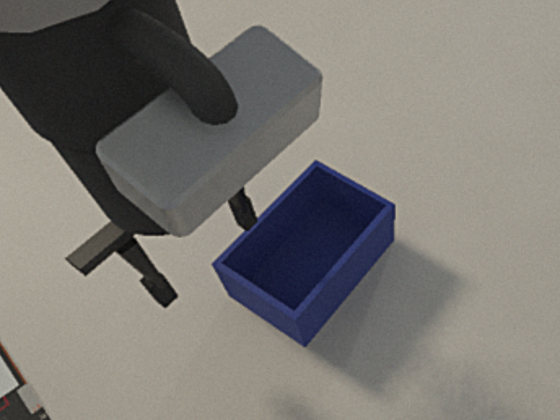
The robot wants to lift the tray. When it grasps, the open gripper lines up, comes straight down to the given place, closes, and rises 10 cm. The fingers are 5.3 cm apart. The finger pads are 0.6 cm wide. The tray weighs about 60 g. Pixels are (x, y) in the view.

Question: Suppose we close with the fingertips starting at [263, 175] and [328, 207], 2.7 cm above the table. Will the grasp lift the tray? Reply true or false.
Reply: true
